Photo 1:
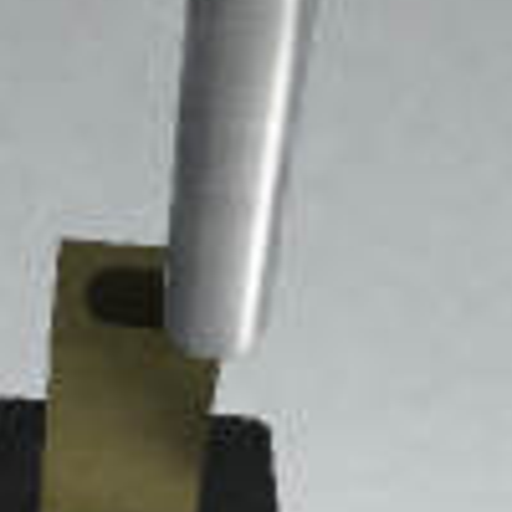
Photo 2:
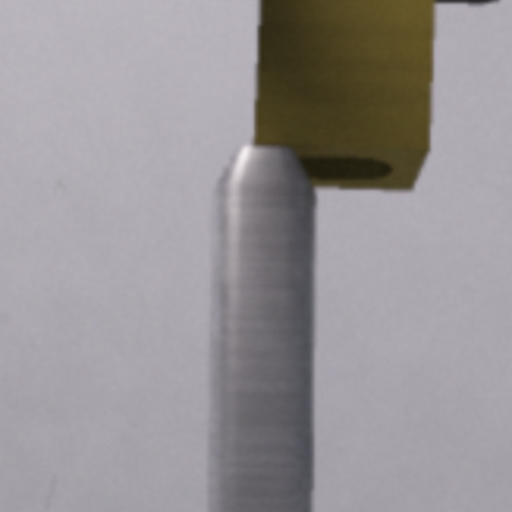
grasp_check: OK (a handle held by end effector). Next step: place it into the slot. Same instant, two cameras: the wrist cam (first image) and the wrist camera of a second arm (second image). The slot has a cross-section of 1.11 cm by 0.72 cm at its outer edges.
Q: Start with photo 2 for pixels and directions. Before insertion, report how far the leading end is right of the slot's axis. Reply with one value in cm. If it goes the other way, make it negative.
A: -0.72
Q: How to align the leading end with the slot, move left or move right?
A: Right
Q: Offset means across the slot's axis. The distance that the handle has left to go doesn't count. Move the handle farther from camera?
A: Yes
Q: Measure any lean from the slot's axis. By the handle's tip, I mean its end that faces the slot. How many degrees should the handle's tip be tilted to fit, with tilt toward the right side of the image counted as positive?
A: 2°
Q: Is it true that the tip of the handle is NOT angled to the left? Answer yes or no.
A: no
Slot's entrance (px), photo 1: (139, 297)
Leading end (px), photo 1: (211, 343)
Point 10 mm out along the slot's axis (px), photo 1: (145, 235)
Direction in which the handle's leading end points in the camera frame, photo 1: [-0.02, 0.49, 0.87]
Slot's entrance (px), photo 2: (336, 168)
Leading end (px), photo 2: (264, 153)
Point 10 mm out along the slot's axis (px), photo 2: (332, 267)
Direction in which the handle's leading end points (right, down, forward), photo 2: [0.01, -1.00, 0.04]
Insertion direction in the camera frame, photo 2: [0.04, -1.00, 0.04]
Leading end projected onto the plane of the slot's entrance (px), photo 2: (264, 148)
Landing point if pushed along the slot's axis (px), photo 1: (211, 345)
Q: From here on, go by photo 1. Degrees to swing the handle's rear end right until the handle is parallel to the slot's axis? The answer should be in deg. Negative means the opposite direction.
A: +2
